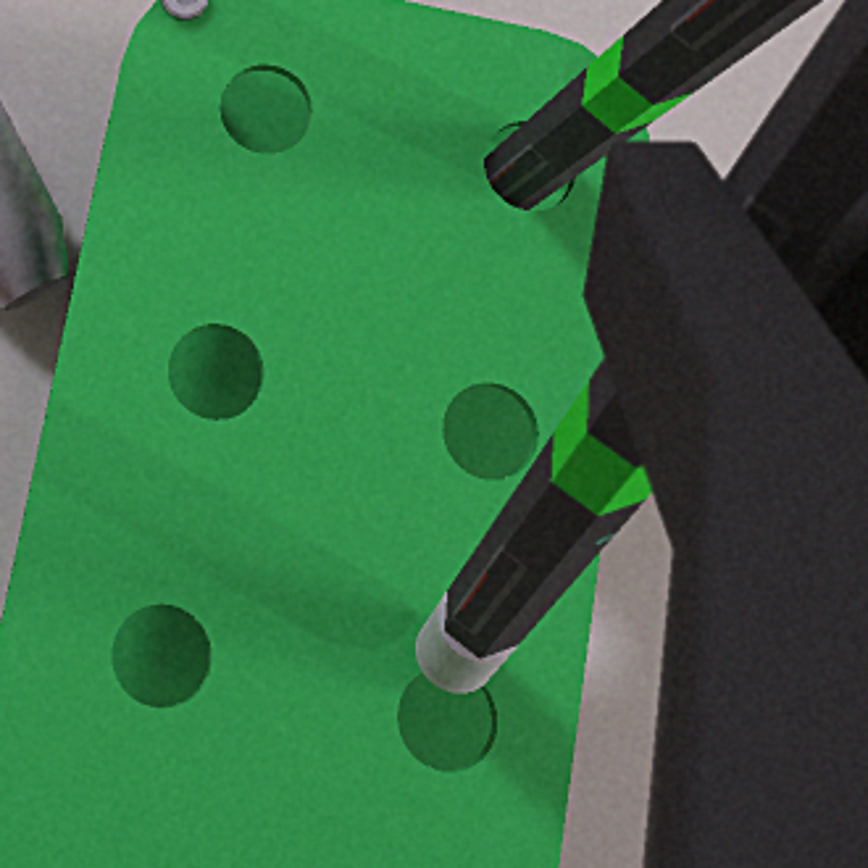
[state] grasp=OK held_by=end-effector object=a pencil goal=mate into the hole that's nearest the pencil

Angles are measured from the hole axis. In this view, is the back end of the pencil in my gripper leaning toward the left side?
Yes

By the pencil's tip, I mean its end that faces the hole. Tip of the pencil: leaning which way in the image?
Right

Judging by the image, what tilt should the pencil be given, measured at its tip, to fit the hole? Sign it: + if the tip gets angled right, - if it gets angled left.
-2°

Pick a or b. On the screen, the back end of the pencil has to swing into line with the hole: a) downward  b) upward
a

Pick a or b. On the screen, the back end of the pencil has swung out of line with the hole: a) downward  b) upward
b

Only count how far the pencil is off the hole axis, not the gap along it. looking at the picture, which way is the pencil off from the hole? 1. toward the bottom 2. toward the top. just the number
2

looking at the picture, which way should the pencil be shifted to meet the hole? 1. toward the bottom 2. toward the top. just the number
1

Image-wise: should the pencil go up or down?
Down
